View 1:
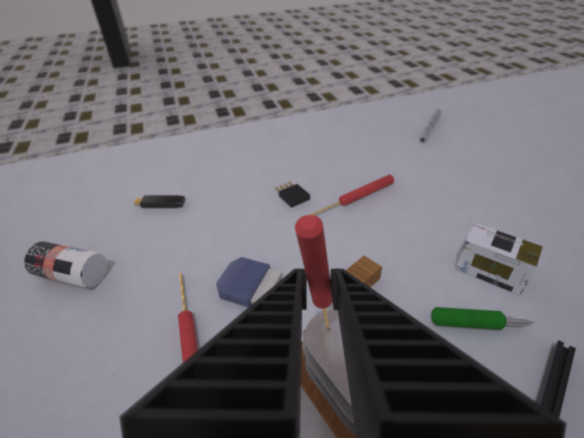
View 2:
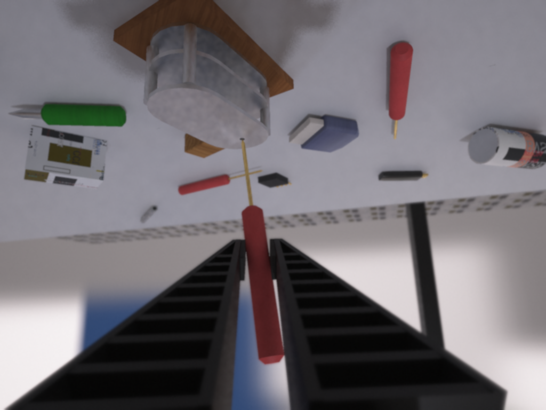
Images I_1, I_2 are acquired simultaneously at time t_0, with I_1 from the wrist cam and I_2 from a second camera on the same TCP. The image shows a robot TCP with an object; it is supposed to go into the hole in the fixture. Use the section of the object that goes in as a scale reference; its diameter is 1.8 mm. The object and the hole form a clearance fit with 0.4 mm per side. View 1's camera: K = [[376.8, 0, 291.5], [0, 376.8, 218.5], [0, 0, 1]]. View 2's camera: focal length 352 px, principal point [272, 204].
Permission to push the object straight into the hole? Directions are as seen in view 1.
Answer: Not yet. Tilt the object's back end 5° right and 15° away from the camera, pivoting on its tip. Then push it straight in.

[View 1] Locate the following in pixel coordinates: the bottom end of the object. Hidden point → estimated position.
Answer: [328, 329]

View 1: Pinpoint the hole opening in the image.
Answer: [328, 329]

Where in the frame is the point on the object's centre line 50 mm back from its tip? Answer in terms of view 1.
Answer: [320, 290]

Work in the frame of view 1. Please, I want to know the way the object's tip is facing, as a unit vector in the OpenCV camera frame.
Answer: [0.14, 0.58, 0.80]

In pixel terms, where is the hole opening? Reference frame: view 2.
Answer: [242, 139]

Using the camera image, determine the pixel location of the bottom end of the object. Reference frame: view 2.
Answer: [242, 139]

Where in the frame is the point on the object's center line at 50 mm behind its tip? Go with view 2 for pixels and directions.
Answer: [254, 230]

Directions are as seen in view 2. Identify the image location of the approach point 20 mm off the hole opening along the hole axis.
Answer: [242, 177]

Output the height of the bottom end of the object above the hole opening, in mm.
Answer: 0 mm

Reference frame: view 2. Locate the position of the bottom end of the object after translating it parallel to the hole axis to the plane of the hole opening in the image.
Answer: [242, 139]

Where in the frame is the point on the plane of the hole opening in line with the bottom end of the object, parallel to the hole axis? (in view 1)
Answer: [328, 329]

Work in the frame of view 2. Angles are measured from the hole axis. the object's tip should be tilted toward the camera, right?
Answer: yes

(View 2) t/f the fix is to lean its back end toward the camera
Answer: false
